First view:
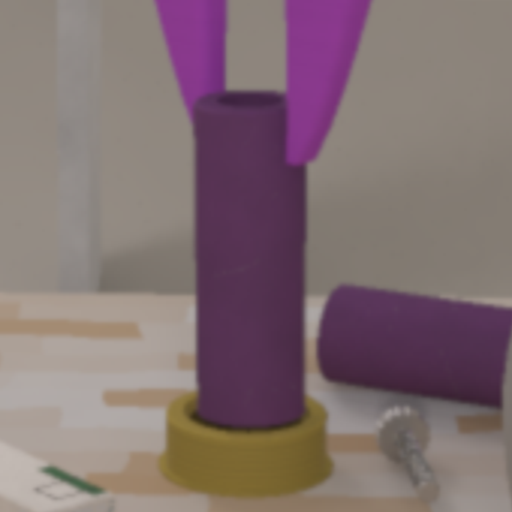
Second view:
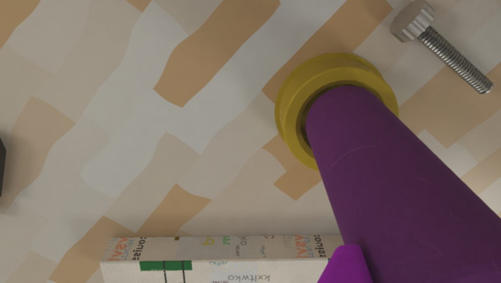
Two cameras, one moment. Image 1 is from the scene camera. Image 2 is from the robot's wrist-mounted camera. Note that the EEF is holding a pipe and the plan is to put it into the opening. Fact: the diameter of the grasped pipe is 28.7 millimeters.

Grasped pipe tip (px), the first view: (251, 409)
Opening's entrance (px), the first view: (246, 410)
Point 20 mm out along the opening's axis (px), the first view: (248, 338)
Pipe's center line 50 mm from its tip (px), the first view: (250, 223)
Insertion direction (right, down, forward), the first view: [-0.01, 0.92, 0.38]
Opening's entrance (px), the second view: (341, 124)
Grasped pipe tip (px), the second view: (344, 123)
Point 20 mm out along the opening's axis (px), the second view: (358, 149)
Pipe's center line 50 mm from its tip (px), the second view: (396, 207)
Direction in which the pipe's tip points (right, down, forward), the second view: [0.00, -0.43, 0.90]
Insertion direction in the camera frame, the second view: [-0.03, -0.43, 0.90]
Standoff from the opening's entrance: 0.6 mm
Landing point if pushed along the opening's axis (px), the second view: (344, 122)
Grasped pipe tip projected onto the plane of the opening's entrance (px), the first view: (251, 411)
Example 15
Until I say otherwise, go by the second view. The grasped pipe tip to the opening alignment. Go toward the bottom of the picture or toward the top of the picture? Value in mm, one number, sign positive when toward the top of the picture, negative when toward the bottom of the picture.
-0.6
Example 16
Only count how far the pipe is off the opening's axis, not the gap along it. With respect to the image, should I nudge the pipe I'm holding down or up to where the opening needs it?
down
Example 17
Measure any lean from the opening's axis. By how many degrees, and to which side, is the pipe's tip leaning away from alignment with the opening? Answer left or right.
2 degrees, right
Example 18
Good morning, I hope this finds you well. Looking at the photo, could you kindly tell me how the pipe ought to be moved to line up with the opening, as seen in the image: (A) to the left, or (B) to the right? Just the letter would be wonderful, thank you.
A
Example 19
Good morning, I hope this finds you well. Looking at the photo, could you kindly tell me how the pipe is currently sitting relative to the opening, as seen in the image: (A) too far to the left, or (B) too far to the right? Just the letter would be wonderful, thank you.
B
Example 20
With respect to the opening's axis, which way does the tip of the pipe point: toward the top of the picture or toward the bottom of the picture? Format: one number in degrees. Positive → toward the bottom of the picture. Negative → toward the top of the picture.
0
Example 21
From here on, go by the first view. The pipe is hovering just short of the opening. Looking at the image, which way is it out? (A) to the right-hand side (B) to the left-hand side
A
